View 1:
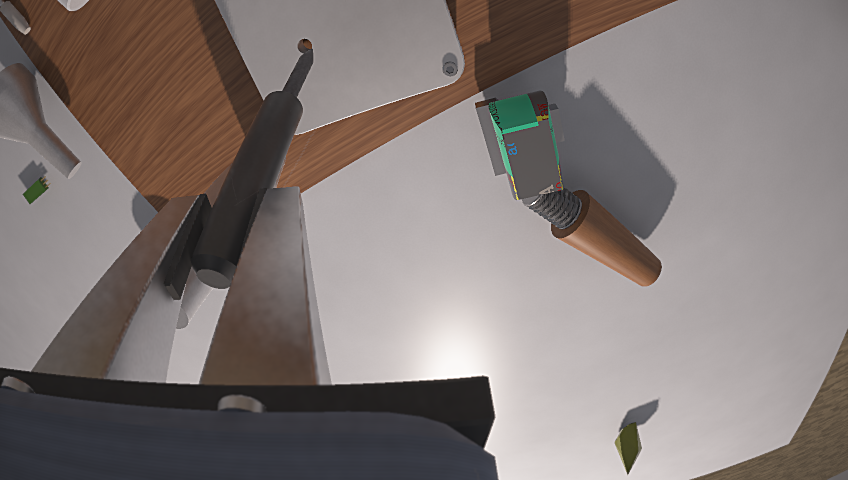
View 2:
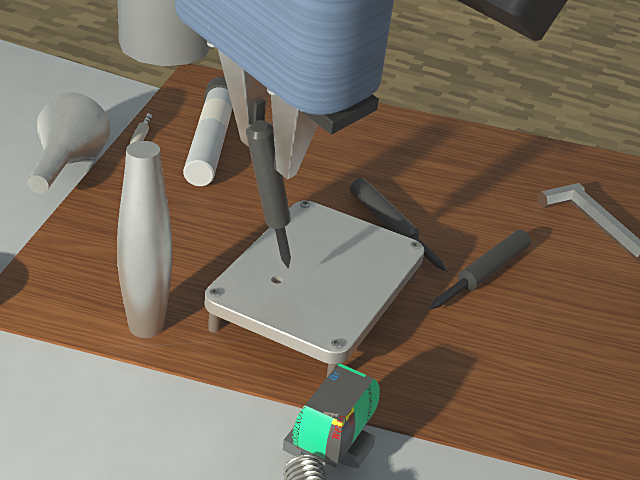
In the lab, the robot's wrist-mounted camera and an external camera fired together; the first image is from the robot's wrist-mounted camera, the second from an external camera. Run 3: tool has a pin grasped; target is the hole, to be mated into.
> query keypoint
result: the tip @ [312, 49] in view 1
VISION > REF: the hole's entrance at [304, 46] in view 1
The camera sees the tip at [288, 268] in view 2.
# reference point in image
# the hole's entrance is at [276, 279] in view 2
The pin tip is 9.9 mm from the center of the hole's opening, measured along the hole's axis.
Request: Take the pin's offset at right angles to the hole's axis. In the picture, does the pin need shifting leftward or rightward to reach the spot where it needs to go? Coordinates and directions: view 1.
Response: It needs shifting leftward.

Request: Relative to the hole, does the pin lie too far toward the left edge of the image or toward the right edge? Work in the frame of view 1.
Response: It lies too far toward the right edge.

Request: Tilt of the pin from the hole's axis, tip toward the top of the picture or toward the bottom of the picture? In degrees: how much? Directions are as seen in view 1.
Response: 15° up

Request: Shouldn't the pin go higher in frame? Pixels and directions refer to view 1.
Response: No

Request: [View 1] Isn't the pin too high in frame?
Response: Yes
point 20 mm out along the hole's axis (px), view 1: [285, 62]
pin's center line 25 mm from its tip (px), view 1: [289, 94]
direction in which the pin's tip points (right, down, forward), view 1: [0.05, -0.81, 0.59]
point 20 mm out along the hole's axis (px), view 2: [279, 244]
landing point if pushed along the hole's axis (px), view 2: [286, 285]
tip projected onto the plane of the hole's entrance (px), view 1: [320, 42]
